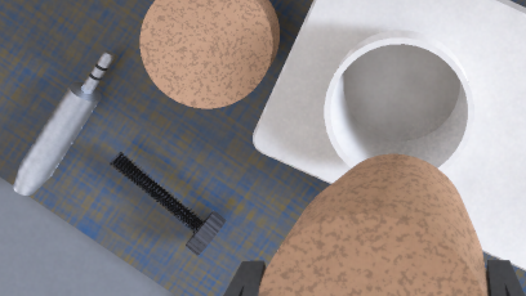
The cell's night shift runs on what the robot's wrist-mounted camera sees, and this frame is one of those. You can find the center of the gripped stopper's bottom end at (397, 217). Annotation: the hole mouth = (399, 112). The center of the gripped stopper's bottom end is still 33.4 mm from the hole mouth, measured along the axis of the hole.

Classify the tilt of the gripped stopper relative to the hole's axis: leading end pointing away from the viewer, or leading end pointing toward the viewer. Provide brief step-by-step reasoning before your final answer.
If it were straight, the gripped stopper would be seen about 26° from end-on
It's seen about 34° from end-on
Its tail end leans 34 - 26 = 8° away from the viewer, so its leading end points toward the viewer
So: toward
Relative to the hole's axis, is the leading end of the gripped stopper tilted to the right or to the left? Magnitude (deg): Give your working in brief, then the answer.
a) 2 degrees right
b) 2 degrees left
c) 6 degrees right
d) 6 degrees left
Leading end at (397, 217)
10 mm back along its center line: (389, 251)
If it were straight, that would be at (396, 245)
The difference has a component of 6.3 px to the left
At about 5.72 px/mm, that's 6.3 / 5.72 = 1.1 mm
Its tail end leans asin(1.1 / 10) = 6° that way, so its leading end points to the right
So: c
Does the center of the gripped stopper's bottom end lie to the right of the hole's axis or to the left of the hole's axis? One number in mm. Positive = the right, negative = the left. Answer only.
+1.2
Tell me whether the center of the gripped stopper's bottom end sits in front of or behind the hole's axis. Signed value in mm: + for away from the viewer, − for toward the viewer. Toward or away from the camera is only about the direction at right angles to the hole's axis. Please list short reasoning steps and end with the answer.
Leading end at (397, 217), hole at (399, 112)
Gap along the axis ≈ 33.4 mm
Pushed straight in, it lands at (401, 151)
Its miss has a component of 39.6 px away from the viewer
Scale that way ≈ 4.01 px/mm
Offset = 39.6 / 4.01 = 9.9 mm
So: +9.9
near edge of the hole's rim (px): (403, 44)
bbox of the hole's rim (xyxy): [330, 44, 467, 179]
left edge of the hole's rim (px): (330, 107)
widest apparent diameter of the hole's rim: 137 px
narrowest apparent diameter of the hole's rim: 134 px
